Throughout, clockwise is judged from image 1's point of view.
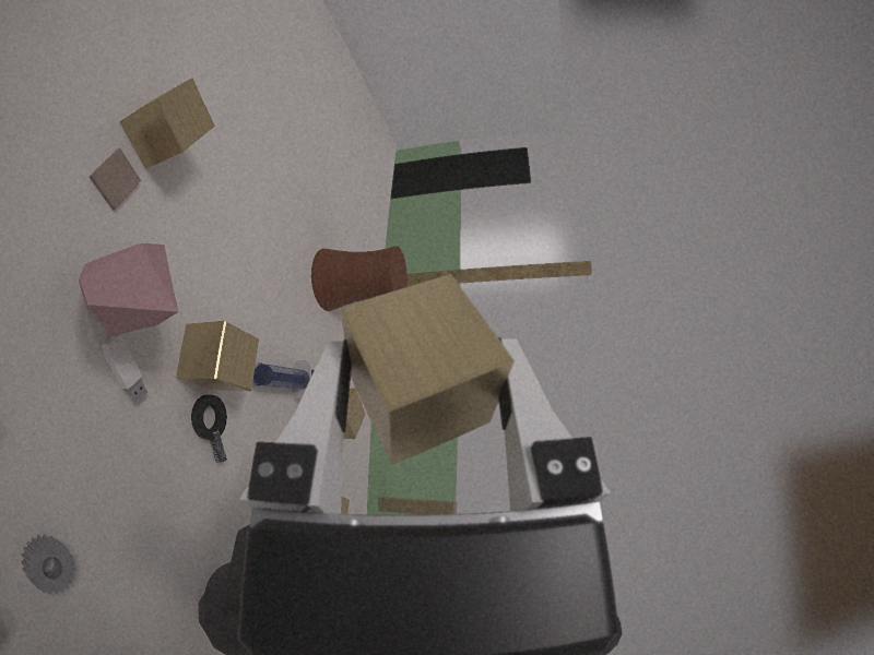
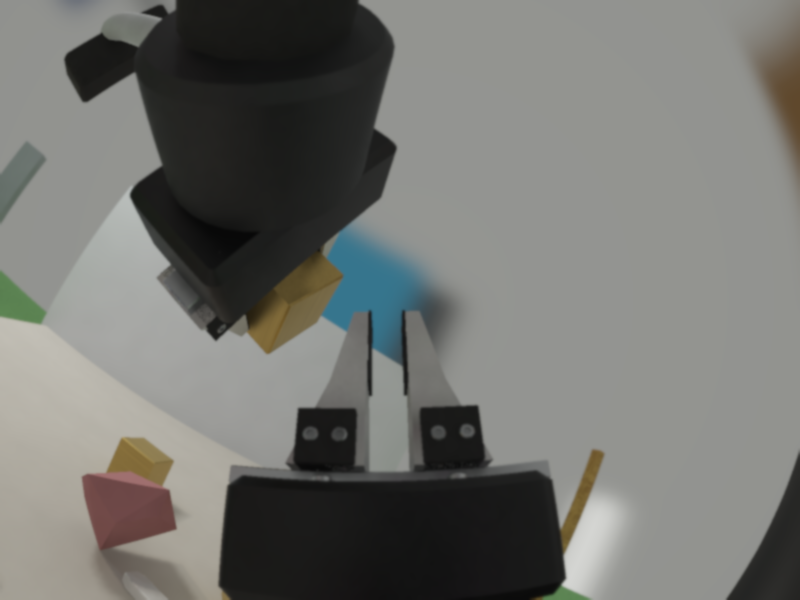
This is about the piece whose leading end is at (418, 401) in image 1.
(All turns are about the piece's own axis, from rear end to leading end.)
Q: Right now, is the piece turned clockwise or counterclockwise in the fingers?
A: Counterclockwise

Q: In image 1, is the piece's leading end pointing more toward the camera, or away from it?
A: Away
